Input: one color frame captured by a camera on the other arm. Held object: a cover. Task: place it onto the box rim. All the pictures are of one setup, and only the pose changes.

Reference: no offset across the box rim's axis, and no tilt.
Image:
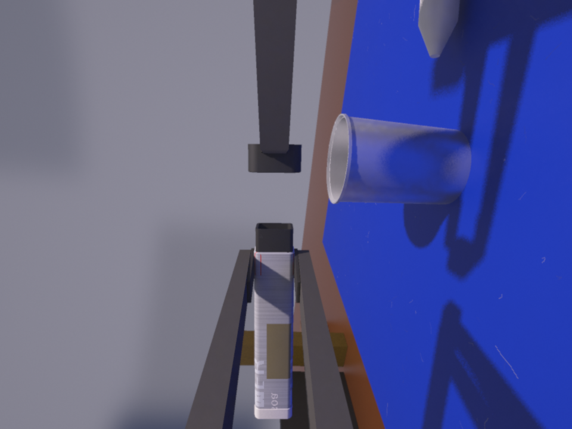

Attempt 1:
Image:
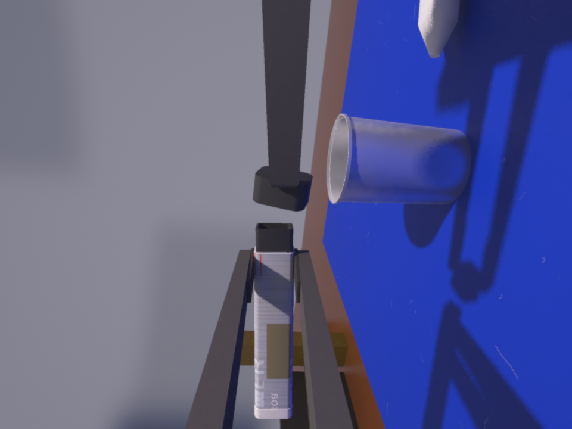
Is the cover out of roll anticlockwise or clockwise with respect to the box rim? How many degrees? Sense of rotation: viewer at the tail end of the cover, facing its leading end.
Clockwise, 14°
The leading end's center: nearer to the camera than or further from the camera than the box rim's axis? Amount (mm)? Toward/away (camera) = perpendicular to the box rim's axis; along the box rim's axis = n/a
Nearer, 6 mm
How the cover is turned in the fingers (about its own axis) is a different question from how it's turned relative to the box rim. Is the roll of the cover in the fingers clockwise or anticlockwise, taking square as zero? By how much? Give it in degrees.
Clockwise, 13°
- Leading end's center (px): (281, 200)
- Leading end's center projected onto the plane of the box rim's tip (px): (280, 229)
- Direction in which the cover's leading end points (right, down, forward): [-0.13, 0.90, 0.41]

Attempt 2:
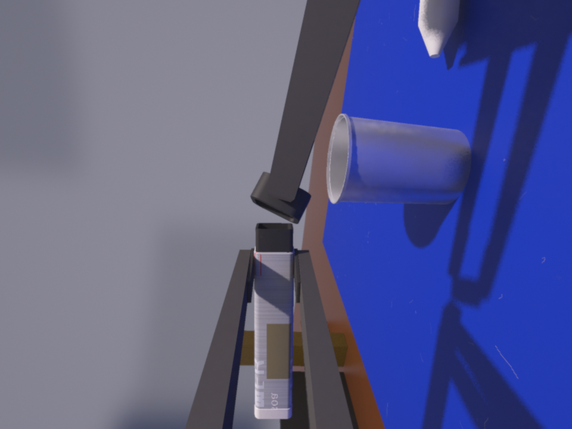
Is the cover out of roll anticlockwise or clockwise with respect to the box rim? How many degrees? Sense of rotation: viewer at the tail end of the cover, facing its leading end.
Clockwise, 6°
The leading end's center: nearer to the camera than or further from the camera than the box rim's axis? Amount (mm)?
Nearer, 10 mm
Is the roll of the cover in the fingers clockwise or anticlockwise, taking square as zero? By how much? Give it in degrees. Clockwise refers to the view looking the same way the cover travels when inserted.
Clockwise, 4°
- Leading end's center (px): (274, 210)
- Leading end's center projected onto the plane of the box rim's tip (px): (274, 231)
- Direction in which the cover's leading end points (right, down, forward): [-0.45, 0.88, -0.15]

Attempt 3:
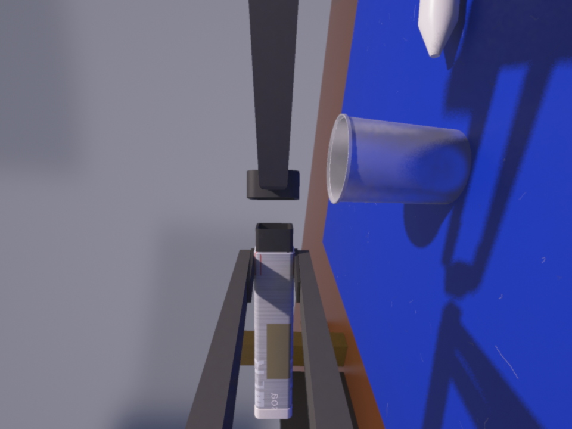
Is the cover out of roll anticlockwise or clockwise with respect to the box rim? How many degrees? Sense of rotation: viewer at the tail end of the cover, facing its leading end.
Clockwise, 5°
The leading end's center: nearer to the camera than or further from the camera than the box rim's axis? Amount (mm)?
Nearer, 2 mm
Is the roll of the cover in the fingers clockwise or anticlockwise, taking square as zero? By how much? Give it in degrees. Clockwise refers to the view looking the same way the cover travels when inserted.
Clockwise, 5°
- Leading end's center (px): (273, 199)
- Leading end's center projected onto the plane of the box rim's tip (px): (273, 227)
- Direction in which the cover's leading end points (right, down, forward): [-0.01, 1.00, -0.01]

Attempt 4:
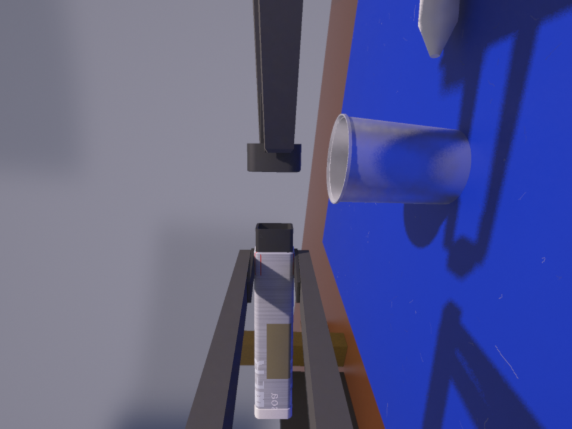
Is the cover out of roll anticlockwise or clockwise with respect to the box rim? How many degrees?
Clockwise, 6°
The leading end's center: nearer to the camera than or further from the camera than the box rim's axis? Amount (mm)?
0 mm
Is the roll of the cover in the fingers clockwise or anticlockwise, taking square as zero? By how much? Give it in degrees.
Clockwise, 13°
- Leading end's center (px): (274, 170)
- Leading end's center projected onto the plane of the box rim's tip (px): (274, 226)
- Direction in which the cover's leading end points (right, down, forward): [-0.01, 0.98, 0.21]

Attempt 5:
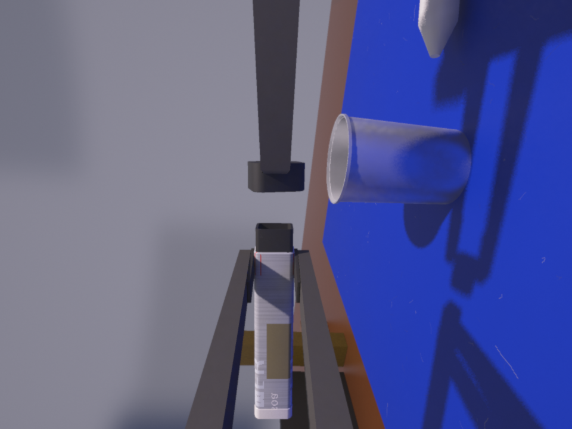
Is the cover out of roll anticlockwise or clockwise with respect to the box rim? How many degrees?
Anticlockwise, 15°
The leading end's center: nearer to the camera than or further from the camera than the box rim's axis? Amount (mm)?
Nearer, 5 mm
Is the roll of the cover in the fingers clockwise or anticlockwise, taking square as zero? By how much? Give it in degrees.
Anticlockwise, 15°
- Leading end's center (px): (275, 189)
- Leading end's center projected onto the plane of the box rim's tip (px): (275, 228)
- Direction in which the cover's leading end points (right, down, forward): [-0.01, 0.98, 0.21]

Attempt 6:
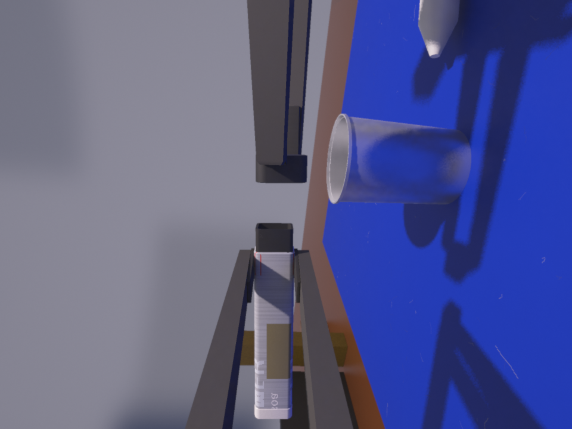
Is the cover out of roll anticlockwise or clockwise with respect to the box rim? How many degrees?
Anticlockwise, 2°
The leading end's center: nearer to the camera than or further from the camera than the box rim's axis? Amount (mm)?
Further, 4 mm
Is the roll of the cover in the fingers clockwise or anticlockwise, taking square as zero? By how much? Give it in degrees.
Anticlockwise, 18°
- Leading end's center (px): (280, 180)
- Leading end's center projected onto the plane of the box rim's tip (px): (280, 224)
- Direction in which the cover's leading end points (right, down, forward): [-0.01, 0.98, 0.21]
